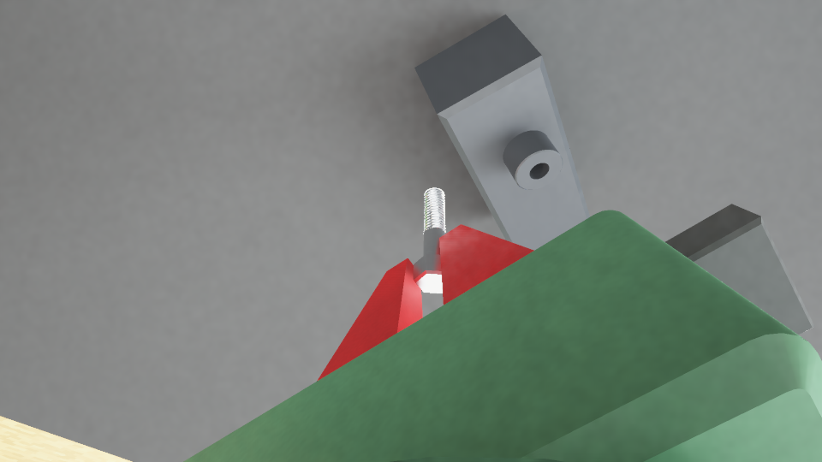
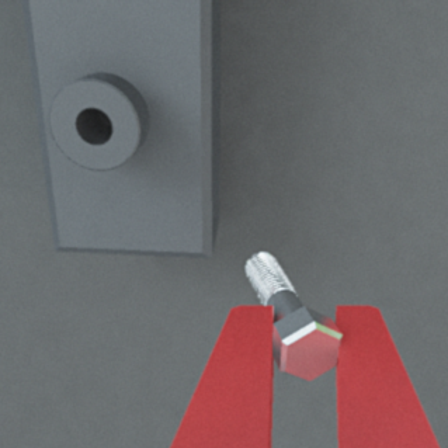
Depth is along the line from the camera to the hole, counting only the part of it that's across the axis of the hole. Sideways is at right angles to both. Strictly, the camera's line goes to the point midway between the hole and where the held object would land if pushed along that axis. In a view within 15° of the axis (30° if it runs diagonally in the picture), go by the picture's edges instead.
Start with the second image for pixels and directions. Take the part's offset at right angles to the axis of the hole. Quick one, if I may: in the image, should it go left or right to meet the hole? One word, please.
left
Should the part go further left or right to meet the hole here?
left
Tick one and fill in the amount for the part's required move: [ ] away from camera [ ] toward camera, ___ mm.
Toward camera, 7.8 mm
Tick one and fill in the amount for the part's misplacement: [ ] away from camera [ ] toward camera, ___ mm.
Away from camera, 7.8 mm
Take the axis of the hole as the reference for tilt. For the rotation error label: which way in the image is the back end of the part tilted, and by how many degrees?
Right, 15°
